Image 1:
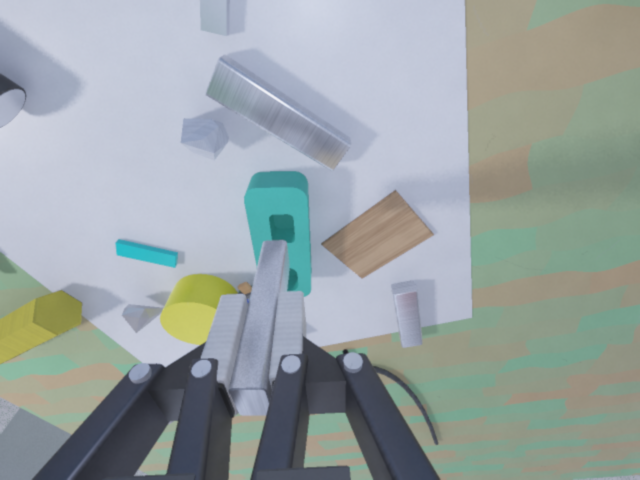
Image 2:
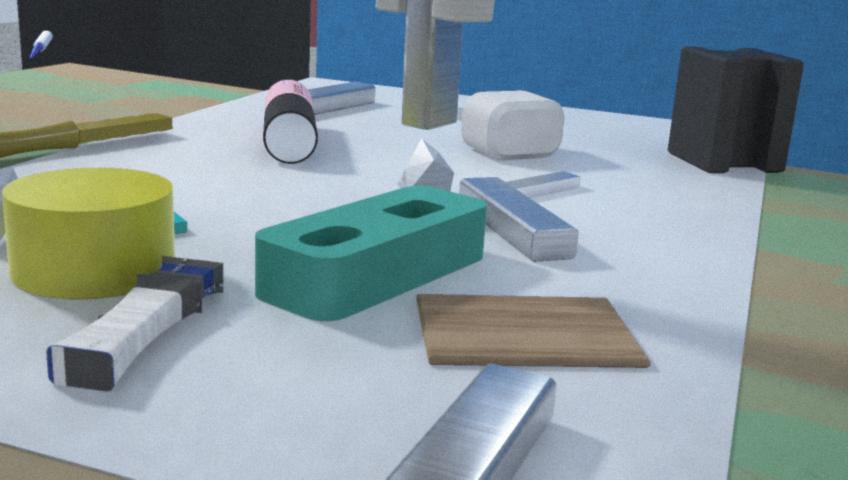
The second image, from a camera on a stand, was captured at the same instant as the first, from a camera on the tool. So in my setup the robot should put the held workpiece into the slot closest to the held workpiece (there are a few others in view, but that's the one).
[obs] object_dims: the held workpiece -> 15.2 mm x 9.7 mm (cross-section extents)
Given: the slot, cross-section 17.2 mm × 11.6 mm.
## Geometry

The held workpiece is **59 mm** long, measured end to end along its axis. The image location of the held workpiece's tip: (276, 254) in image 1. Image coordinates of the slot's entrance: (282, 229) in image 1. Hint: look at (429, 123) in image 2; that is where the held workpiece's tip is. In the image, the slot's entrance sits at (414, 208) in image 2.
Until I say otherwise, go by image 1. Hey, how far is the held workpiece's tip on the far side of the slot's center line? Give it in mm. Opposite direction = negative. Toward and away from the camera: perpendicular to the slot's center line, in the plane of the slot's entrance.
-4.4
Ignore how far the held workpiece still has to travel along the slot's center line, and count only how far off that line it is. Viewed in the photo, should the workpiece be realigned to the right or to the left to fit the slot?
Right
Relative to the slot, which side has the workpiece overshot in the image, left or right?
Left
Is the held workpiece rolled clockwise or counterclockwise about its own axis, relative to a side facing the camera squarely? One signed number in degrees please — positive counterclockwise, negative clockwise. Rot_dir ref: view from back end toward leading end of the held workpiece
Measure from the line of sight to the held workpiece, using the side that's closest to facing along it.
14
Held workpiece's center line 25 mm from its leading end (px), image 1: (268, 301)
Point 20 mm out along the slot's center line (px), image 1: (278, 256)
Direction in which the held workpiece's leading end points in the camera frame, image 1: [0.00, -0.62, 0.79]
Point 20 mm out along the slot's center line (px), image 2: (418, 138)
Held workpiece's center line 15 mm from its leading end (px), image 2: (432, 69)
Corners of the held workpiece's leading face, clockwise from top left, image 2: (398, 124), (431, 117), (459, 123), (427, 130)
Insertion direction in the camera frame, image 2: [-0.05, 0.95, 0.32]
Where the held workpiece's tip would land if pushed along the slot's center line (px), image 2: (424, 205)
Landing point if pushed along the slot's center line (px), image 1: (281, 221)
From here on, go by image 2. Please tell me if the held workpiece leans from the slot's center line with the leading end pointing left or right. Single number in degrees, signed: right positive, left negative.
0
